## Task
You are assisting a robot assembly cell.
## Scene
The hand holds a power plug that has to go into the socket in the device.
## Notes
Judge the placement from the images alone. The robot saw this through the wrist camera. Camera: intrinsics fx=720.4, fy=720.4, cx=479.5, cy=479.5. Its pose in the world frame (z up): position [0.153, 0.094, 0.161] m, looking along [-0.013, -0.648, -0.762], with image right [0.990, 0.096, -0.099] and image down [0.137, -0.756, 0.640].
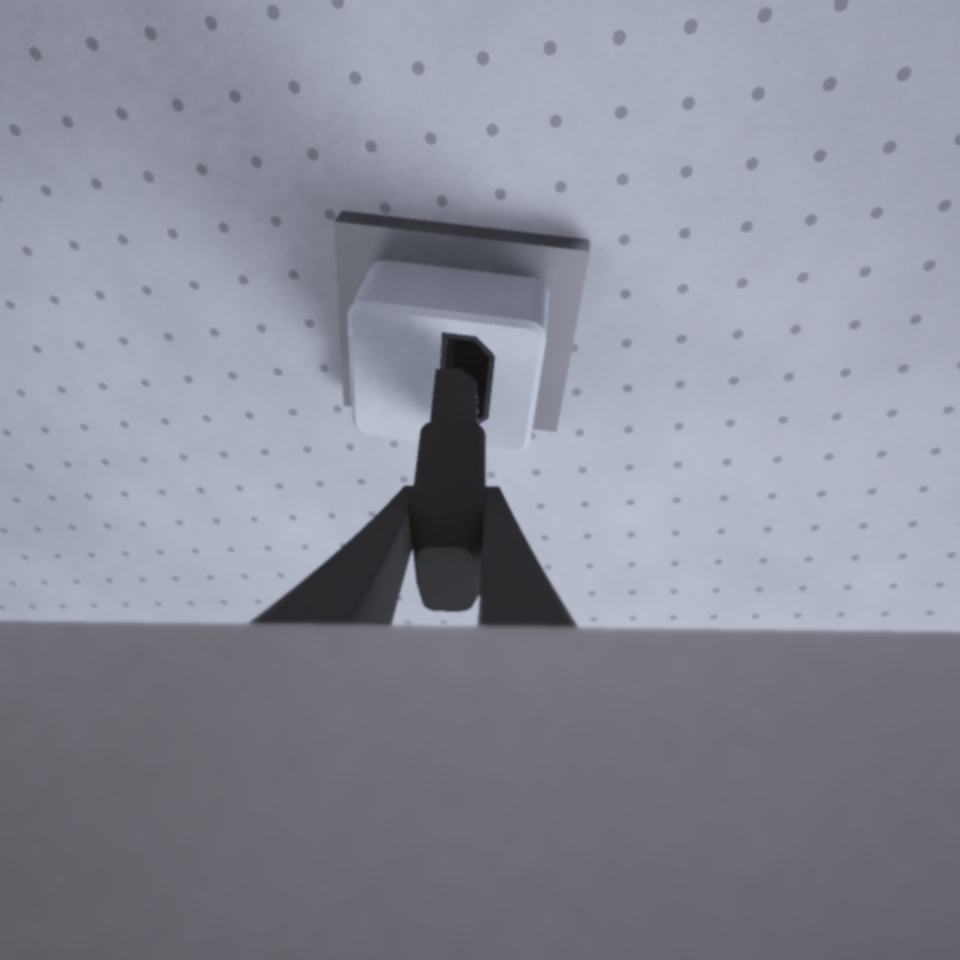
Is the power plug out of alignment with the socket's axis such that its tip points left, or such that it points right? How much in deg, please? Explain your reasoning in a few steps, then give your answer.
Tip at (457, 409)
30 mm back along its center line: (451, 511)
If it were straight, that would be at (437, 502)
The difference has a component of 15.2 px right
At about 5.51 px/mm, that's 15.2 / 5.51 = 2.8 mm
Its rear end leans asin(2.8 / 30) = 5° that way, so its tip points left
Answer: left, 5°

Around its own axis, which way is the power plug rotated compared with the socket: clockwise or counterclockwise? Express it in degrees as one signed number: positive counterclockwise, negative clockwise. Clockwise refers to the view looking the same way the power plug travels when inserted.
5

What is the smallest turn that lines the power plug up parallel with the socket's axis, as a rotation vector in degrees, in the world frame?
[-3, -5, 0]

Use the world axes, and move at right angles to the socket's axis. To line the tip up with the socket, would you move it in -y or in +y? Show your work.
Move right ≈ 0.5 mm, along [1.00, -0.10, 0.00]
Move away from the camera ≈ -2.5 mm, along [-0.10, -1.00, 0.00]
y: 0.5 × -0.1 + -2.5 × -1.0 = 2.4 mm
Answer: +y

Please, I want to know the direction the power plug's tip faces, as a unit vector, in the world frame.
[-0.09, 0.06, -0.99]

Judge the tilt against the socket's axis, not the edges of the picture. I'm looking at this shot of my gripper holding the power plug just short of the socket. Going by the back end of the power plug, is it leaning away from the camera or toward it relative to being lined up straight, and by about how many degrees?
Away from the camera, 3°

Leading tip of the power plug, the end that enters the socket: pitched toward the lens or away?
Toward the lens

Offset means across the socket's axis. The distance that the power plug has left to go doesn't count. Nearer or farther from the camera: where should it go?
nearer

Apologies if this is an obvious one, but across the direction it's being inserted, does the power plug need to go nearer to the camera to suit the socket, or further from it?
nearer

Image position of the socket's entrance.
(465, 384)

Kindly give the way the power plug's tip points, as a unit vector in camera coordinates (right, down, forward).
[0.02, -0.69, 0.72]

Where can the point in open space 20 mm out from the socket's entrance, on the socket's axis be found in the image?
(453, 440)

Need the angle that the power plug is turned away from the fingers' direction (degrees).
29°

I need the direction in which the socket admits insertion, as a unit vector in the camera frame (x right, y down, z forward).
[0.10, -0.64, 0.76]

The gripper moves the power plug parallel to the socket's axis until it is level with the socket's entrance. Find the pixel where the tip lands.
(461, 393)
